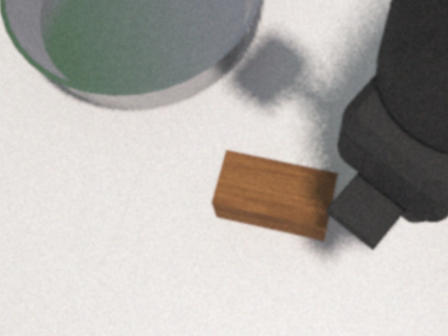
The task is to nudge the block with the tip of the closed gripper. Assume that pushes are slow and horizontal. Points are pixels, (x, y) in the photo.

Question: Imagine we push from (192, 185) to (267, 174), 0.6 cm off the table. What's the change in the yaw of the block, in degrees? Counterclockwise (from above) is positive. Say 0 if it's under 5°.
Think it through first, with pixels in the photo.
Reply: In the photo, it goes mostly right.
The center of mass is at (275, 195). Projected to the push's height, it's at (275, 200).
The push's line passes above the center of mass.
Pushing right, above the center of mass, turns it clockwise.
Answer: -34
